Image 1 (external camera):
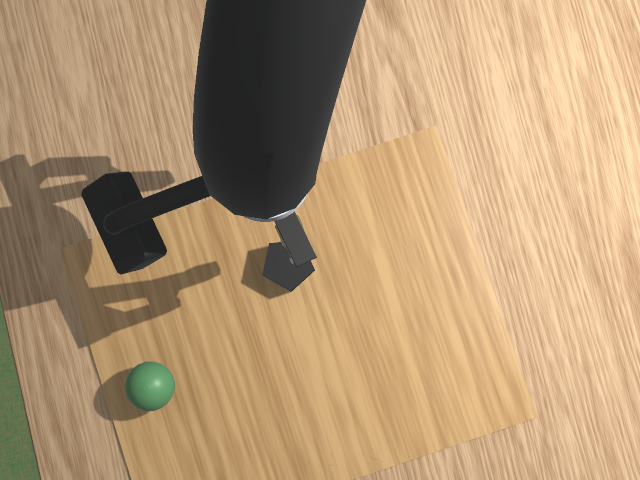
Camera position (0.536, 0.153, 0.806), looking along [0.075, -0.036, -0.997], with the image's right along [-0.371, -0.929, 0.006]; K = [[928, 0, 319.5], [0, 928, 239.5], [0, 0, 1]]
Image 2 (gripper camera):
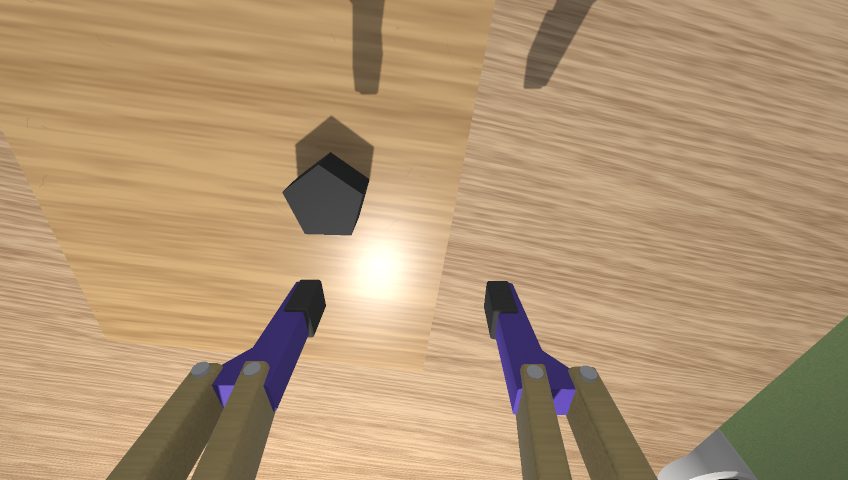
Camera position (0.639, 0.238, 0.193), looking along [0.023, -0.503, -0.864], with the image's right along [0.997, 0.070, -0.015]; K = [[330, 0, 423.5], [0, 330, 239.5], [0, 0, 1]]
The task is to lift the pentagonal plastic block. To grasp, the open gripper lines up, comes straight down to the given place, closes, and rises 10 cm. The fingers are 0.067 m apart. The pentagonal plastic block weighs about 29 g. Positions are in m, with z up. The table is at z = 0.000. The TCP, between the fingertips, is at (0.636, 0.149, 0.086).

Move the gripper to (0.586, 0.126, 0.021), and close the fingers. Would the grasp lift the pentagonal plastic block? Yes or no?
No

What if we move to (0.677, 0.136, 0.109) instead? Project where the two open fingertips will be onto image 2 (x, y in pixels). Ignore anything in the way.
(419, 366) and (596, 368)

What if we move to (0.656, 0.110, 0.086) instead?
(372, 360) and (513, 361)
